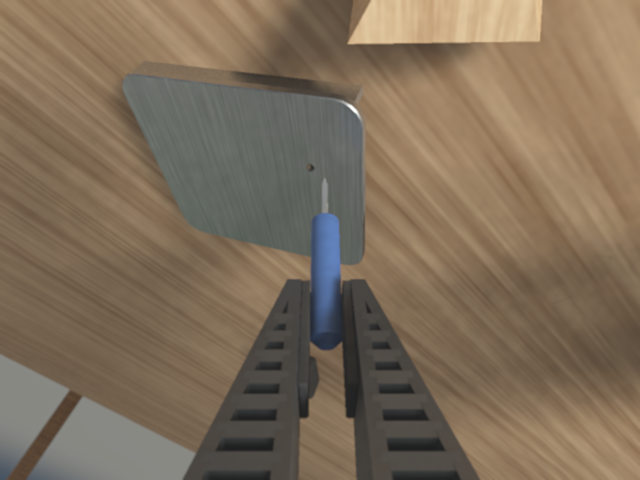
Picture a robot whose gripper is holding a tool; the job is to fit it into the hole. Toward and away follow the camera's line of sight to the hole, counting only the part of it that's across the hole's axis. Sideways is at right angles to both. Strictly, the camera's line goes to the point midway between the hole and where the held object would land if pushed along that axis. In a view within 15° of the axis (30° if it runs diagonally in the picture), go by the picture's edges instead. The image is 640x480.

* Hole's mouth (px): x=309, y=167
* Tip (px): x=324, y=178
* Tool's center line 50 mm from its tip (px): x=326, y=314
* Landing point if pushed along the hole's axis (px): x=329, y=167
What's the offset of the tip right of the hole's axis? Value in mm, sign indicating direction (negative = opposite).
+6
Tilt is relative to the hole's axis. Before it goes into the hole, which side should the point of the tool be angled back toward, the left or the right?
It should be angled back toward the right.
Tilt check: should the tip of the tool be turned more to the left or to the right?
right
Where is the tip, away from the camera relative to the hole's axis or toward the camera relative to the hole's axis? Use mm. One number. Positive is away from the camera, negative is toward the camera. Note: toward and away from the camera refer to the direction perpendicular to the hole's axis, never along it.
-4
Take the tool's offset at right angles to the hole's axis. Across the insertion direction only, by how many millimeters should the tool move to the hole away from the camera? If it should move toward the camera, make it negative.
+4 mm
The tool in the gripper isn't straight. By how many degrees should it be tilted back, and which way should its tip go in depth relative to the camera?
7°, tip toward the camera
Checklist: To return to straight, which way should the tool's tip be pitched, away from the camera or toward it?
The tip should be pitched 7° toward the camera.
